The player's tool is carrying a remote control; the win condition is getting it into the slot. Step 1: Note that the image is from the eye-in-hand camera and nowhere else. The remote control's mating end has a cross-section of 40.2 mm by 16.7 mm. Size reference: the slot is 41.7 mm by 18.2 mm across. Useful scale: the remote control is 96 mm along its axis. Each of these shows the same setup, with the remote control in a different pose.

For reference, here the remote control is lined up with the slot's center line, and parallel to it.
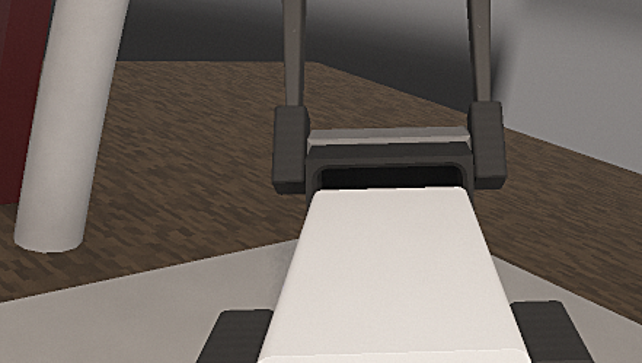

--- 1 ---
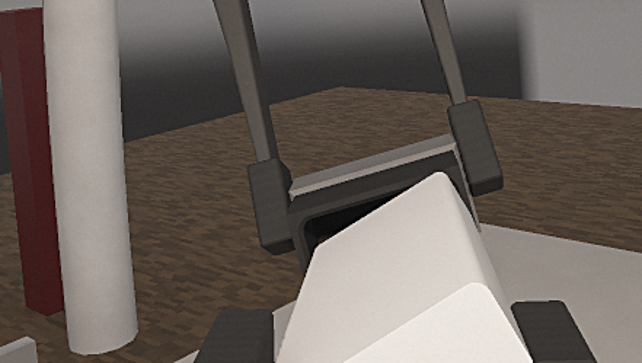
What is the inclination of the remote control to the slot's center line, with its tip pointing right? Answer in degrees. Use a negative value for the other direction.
0.3

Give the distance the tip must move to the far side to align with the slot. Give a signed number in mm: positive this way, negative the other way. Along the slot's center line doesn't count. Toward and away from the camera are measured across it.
0.5
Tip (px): (393, 236)
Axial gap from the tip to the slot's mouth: 4.4 mm

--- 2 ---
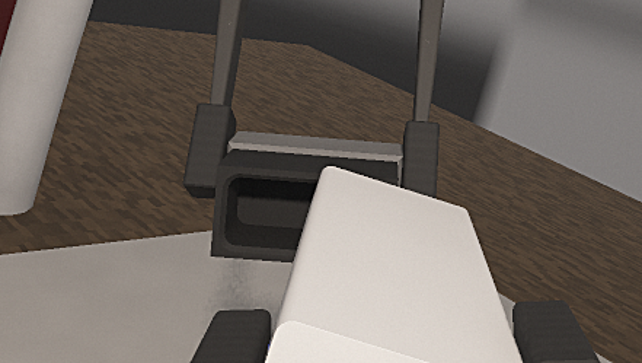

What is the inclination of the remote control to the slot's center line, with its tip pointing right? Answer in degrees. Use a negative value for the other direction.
-0.5

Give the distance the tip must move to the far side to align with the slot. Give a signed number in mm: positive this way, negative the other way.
4.9
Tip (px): (388, 217)
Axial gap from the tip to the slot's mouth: 4.3 mm
